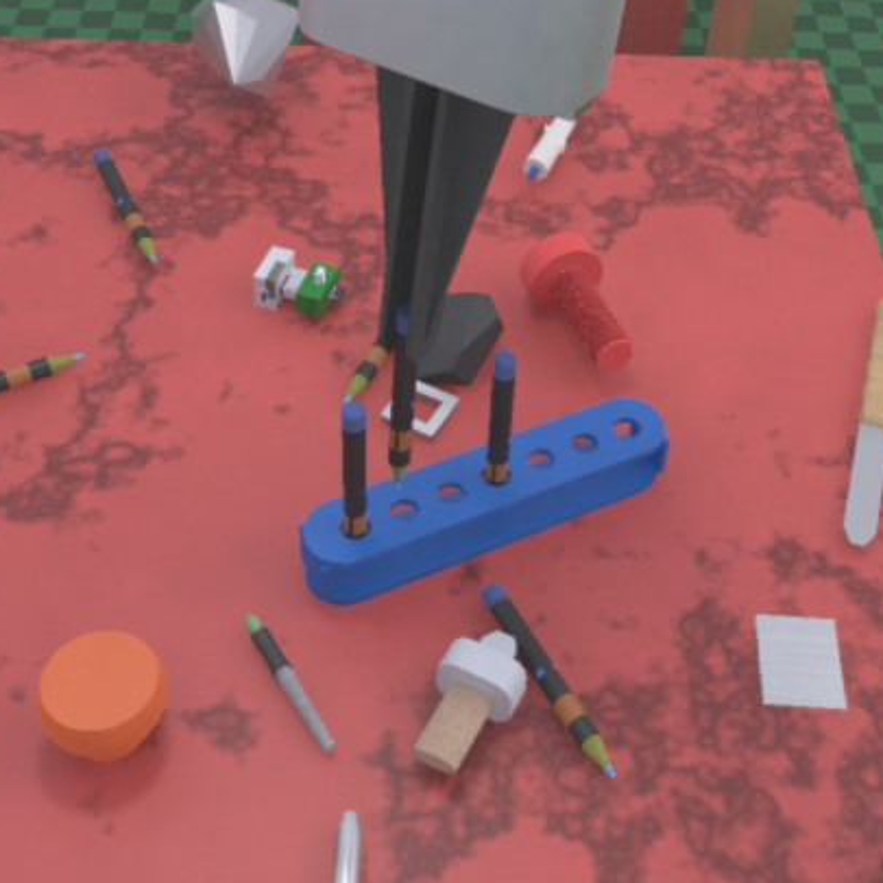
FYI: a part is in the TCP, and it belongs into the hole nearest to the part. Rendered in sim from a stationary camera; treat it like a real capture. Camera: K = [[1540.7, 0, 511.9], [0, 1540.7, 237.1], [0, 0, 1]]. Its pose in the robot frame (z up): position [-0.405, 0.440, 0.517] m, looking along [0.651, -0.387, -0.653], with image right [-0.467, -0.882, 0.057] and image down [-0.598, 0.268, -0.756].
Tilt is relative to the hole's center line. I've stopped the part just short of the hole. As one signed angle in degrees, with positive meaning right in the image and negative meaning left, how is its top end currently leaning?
2°
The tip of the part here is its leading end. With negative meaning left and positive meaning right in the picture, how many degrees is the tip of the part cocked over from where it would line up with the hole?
-2°
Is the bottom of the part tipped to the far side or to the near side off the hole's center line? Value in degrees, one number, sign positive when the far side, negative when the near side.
-3
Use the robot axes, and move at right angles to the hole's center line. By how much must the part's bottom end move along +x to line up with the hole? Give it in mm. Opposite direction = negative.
-4.9
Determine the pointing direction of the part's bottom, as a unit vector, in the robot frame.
[-0.04, 0.06, -1.00]
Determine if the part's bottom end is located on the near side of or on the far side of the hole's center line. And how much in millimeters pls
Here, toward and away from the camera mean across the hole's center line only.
far side, 4.2 mm
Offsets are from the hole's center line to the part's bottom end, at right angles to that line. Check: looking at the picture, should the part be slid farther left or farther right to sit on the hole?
Farther right
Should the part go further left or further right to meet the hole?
right
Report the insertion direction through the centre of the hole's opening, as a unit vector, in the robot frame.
[0.00, 0.00, -1.00]
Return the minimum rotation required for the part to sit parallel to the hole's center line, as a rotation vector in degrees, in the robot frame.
[-3, -2, 0]
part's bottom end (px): [397, 487]
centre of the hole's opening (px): [403, 509]
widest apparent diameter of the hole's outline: 28 px
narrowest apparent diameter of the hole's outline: 22 px
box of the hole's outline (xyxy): [389, 498, 417, 520]
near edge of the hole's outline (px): [403, 520]
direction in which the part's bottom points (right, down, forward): [-0.09, 0.79, 0.60]
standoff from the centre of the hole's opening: 8.5 mm
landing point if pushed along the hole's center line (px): [397, 501]
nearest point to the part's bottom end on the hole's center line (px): [403, 495]
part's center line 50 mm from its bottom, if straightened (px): [398, 401]
